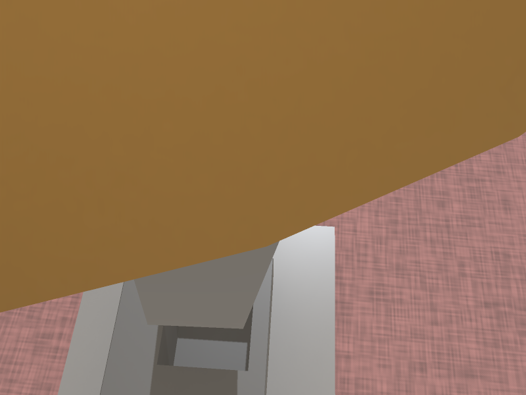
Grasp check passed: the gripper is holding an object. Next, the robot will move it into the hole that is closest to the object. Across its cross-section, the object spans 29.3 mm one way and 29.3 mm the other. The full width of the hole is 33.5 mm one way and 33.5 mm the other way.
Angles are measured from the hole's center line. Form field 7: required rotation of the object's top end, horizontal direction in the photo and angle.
Left, 9°

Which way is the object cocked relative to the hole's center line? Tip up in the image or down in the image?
Down

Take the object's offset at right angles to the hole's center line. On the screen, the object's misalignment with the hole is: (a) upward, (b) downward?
(a) upward

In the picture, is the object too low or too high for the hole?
It's too high in the picture.

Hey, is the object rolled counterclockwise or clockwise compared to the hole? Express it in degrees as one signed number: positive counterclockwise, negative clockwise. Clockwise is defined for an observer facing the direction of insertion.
+3

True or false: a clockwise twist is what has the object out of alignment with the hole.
False

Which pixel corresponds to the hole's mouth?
x=208, y=321

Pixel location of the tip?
x=199, y=282

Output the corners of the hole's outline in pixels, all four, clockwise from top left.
x=171, y=275, x=255, y=280, x=248, y=371, x=156, y=364

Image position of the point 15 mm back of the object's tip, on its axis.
x=200, y=265

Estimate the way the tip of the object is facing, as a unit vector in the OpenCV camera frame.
[-0.15, 0.50, 0.85]

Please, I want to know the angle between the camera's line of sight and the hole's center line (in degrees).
13°

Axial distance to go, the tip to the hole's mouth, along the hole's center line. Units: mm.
Hard to tell from nearly end-on: about 26 to 45 mm. A side view would help.

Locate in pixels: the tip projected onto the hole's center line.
x=196, y=302

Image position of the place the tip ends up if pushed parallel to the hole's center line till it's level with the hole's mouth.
x=210, y=303
